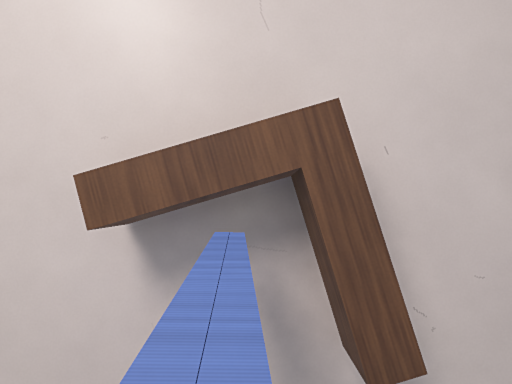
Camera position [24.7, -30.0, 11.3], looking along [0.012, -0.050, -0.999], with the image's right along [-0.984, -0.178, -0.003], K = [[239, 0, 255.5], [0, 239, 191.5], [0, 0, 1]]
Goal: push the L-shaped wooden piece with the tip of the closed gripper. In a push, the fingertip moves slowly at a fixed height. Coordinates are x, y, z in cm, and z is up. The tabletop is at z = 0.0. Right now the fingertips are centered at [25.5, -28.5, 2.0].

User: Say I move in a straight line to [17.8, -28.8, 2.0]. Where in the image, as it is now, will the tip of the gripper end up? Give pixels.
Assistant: [430, 266]

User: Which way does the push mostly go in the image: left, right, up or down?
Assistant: right

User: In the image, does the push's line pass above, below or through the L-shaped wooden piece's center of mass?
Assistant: Below it

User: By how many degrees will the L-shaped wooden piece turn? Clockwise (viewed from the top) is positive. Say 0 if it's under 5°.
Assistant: -23
